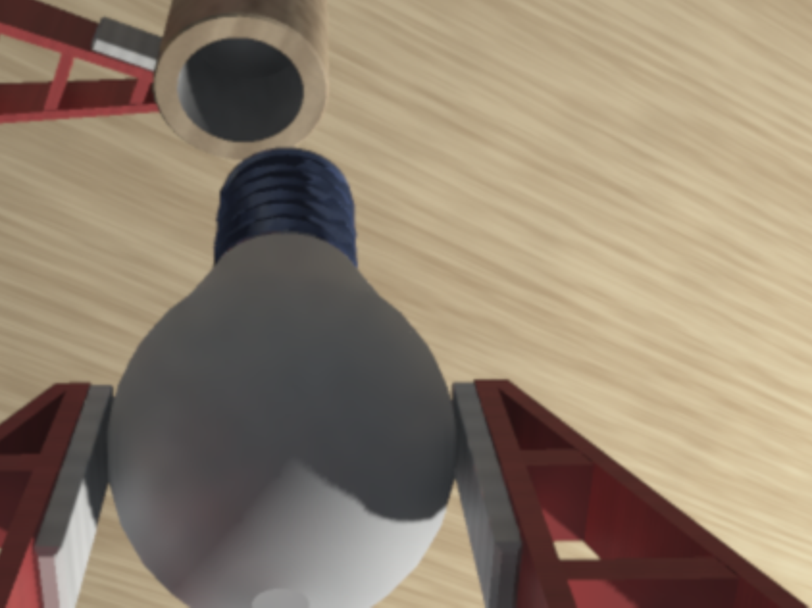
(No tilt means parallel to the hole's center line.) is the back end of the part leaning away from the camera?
no
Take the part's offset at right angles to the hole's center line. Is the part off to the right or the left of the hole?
It's off to the right.
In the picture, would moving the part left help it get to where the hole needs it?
Yes
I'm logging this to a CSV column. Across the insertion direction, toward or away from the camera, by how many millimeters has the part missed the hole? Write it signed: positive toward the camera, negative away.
-3
